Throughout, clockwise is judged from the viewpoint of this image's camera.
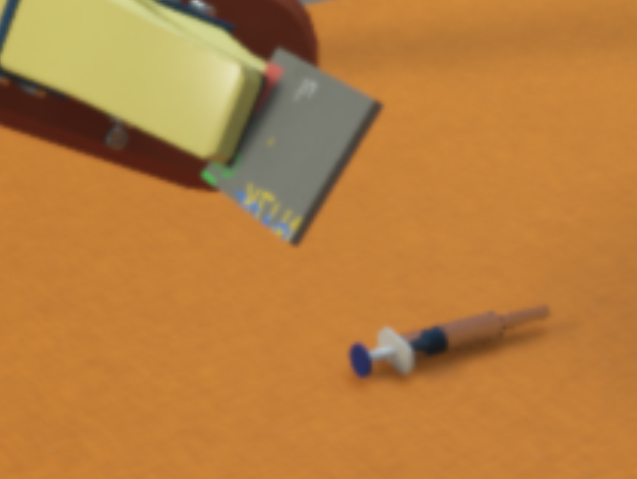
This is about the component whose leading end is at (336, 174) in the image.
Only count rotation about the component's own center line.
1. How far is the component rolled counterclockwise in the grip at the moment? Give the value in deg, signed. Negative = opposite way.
-9
